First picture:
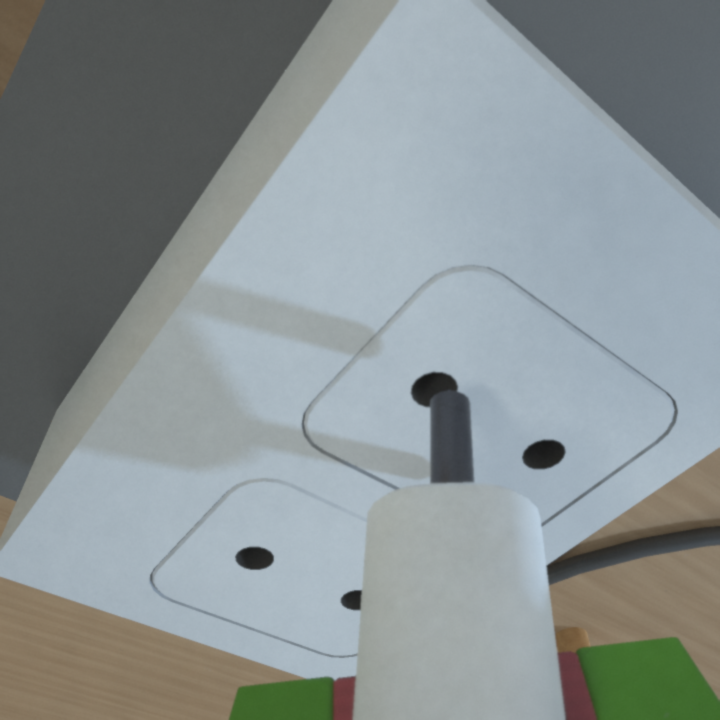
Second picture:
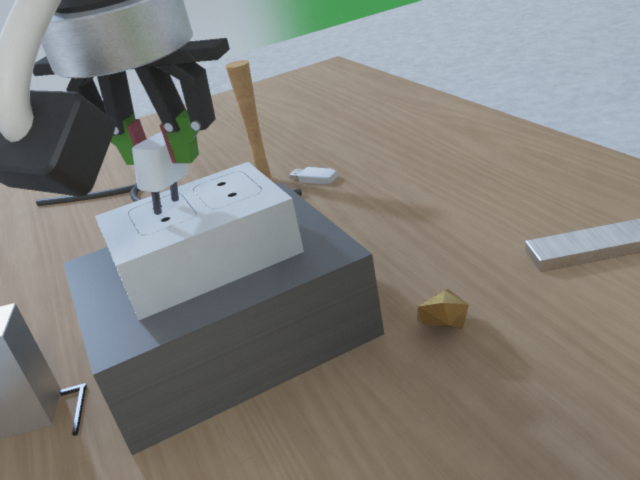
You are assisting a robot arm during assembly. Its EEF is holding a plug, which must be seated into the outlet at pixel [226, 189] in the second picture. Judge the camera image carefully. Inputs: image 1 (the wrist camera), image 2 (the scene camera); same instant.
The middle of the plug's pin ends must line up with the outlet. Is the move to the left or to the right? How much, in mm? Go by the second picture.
right, 34.7 mm
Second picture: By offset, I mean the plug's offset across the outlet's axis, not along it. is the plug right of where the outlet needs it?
no
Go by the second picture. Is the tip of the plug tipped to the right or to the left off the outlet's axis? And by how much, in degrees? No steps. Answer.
left, 11°
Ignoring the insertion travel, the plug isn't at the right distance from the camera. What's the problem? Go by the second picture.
It's too close to the camera.
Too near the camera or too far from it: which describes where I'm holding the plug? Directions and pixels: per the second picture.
Too near the camera.
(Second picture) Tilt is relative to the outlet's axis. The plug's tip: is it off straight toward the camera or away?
Toward, by 2°.
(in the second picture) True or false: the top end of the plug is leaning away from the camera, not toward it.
True
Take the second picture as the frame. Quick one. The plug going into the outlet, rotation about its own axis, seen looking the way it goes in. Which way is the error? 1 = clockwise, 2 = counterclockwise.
1
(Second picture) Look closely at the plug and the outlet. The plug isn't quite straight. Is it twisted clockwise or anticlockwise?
clockwise
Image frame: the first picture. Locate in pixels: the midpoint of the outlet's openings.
(308, 580)
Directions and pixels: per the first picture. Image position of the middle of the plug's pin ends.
(455, 451)
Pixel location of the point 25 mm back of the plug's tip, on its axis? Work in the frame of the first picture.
(461, 665)
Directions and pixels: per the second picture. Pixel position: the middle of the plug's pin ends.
(166, 207)
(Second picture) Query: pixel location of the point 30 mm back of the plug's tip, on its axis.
(160, 154)
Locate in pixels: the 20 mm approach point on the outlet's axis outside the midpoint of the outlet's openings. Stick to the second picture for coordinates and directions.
(217, 157)
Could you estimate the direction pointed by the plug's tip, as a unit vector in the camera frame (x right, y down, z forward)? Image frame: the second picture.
[0.01, 0.90, 0.45]
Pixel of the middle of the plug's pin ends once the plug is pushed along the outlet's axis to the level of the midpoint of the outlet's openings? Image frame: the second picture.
(169, 213)
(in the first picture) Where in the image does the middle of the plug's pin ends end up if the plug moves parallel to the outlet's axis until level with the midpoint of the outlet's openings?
(450, 428)
